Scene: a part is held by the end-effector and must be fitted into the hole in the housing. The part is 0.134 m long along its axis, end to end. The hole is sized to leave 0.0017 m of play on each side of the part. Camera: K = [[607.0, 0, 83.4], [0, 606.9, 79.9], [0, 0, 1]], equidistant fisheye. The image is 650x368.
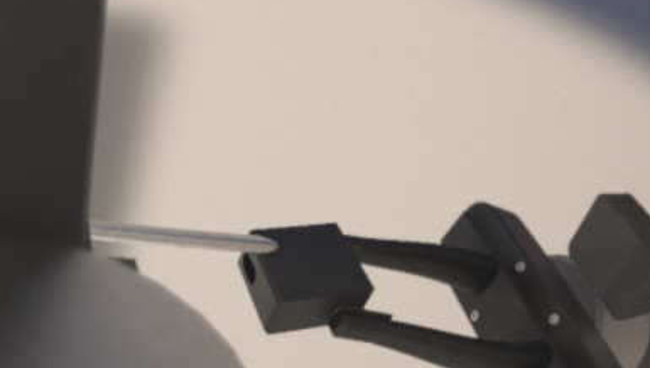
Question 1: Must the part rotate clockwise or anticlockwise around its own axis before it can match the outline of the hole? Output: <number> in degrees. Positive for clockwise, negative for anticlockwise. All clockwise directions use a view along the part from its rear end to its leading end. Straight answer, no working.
28
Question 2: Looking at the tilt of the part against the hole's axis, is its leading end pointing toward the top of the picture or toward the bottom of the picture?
Down
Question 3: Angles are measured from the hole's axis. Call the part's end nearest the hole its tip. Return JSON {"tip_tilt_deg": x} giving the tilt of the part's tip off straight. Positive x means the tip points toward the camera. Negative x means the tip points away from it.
{"tip_tilt_deg": -7}
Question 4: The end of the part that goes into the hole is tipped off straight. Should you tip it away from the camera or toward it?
toward
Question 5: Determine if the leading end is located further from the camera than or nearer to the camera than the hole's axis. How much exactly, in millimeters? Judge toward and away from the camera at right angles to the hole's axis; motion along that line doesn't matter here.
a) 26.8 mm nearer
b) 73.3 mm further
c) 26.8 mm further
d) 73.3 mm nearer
a
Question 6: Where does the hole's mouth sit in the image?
(249, 268)
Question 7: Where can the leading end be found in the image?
(272, 245)
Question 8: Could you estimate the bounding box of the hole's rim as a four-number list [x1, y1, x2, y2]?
[242, 252, 255, 284]
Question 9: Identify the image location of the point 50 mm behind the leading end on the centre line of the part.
(113, 231)
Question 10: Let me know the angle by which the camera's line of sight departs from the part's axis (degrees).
58°
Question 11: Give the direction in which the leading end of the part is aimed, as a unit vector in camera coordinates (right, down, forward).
[0.96, 0.17, 0.22]
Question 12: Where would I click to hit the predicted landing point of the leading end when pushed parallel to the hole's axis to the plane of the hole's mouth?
(283, 244)
